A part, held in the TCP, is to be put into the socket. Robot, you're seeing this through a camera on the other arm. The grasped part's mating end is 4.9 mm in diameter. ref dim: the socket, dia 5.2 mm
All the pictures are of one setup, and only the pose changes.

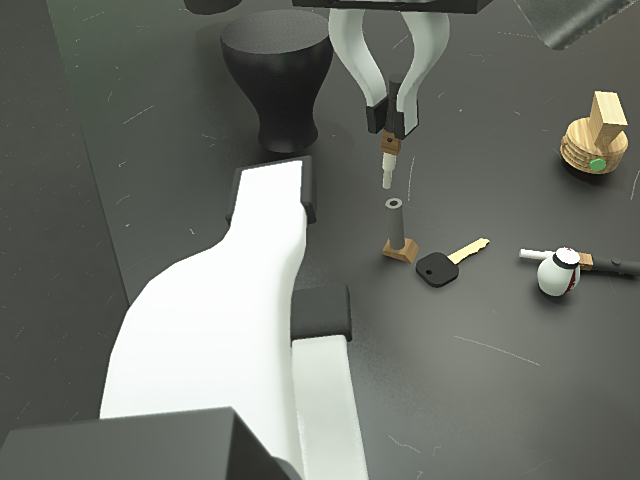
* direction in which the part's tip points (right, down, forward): [0.03, 0.66, 0.75]

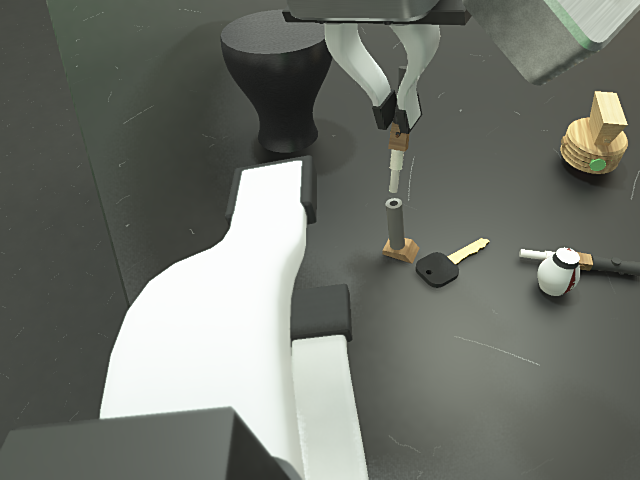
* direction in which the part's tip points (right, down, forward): [-0.02, 0.86, 0.51]
